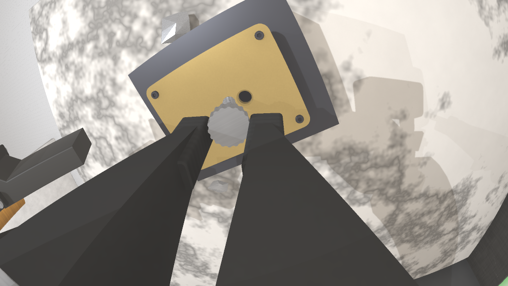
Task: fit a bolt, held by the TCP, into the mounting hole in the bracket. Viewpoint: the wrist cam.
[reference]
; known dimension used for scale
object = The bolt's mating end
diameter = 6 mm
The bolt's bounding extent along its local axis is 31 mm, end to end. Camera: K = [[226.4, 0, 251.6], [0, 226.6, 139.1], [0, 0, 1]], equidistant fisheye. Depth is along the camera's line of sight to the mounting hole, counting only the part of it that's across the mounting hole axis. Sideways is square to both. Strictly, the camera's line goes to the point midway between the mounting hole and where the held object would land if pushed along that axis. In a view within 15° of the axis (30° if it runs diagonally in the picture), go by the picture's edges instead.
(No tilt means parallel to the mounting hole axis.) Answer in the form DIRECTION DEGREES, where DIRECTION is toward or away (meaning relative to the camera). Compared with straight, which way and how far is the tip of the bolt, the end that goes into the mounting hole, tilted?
away 5
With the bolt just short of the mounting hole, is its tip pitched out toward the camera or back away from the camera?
Back away from the camera
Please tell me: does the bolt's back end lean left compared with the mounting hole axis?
no
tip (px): (229, 102)
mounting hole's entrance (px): (244, 97)
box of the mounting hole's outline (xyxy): [238, 91, 251, 104]
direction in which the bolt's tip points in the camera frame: [-0.10, -0.42, 0.90]
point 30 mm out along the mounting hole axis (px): (237, 120)
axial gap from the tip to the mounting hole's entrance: 11.7 mm
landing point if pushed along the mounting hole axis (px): (232, 95)
